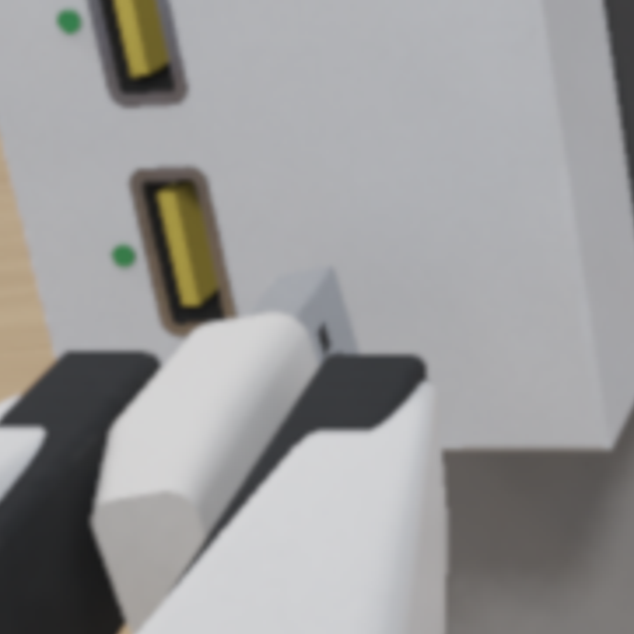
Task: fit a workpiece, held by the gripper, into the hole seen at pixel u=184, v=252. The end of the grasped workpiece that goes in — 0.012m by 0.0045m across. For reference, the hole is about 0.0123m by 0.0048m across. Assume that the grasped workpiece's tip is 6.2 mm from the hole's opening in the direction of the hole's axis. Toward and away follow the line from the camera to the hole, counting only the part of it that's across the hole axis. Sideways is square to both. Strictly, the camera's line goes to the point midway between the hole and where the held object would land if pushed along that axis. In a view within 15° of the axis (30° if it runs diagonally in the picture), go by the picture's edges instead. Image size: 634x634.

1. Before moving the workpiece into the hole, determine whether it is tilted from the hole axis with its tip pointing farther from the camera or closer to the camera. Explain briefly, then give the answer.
Tip at [327, 342]
30 mm back along its center line: [173, 574]
If it were straight, that would be at [112, 576]
The difference has a component of 42.1 px closer to the camera
At about 13.7 px/mm, that's 42.1 / 13.7 = 3.1 mm
Its back end leans asin(3.1 / 30) = 6° that way, so its tip points farther from the camera
=> farther

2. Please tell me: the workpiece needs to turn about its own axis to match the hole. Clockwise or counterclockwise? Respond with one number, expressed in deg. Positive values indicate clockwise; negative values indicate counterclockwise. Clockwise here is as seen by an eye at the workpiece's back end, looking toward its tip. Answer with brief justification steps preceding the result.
Across its tip, its midline runs from [305, 268] to [349, 414]
Matched to the hole, that would run from [313, 267] to [342, 415]
So it's rolled about 6° counterclockwise
=> 6

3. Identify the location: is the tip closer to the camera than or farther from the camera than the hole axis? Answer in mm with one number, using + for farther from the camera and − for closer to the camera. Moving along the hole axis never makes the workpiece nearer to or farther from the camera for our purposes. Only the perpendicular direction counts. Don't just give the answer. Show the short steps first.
Tip at [327, 342], hole at [184, 252]
Gap along the axis ≈ 6.2 mm
Pushed straight in, it lands at [361, 306]
Its miss has a component of 89.8 px closer to the camera
Scale that way ≈ 10.79 px/mm
Offset = 89.8 / 10.79 = 8.3 mm
=> -8.3

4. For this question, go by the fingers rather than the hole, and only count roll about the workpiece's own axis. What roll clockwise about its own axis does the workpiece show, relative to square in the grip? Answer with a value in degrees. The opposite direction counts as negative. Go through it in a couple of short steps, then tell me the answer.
Across its tip, its midline runs from [305, 268] to [349, 414]
Square in the fingers, that would run from [320, 267] to [335, 415]
So it's rolled about 11° counterclockwise
=> -11

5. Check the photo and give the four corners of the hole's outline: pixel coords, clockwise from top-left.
[140, 181], [195, 178], [227, 323], [172, 324]

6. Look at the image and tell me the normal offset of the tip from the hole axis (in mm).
15.0
